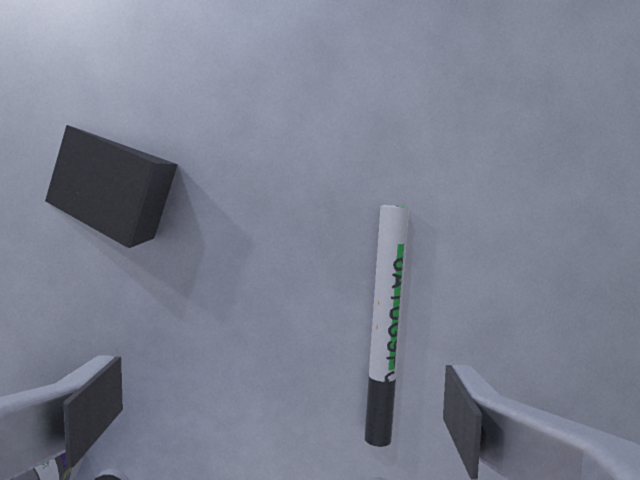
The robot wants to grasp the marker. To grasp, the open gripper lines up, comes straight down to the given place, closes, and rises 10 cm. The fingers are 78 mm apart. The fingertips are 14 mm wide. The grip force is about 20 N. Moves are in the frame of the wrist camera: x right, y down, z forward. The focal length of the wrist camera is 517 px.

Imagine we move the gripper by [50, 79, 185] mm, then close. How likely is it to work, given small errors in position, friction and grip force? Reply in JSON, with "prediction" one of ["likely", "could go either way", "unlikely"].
{"prediction": "likely"}
